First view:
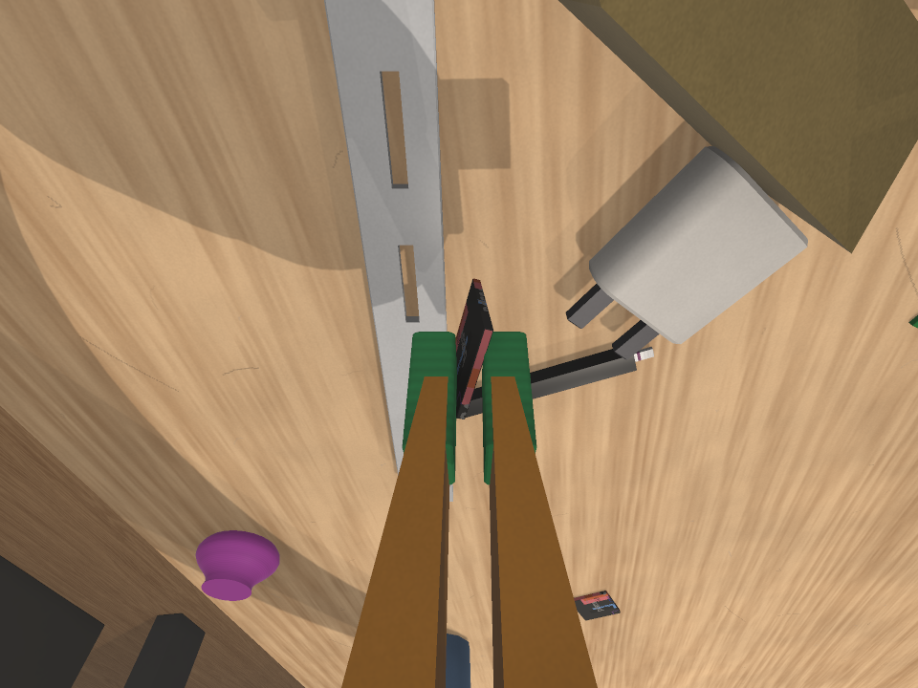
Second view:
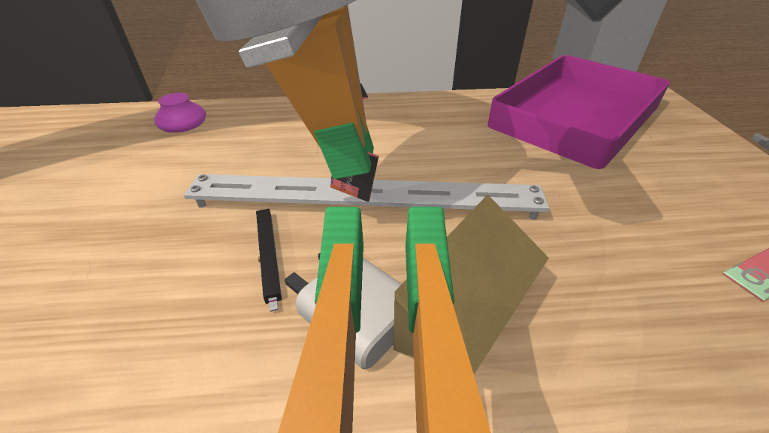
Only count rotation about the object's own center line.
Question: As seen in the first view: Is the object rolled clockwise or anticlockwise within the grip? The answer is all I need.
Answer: clockwise
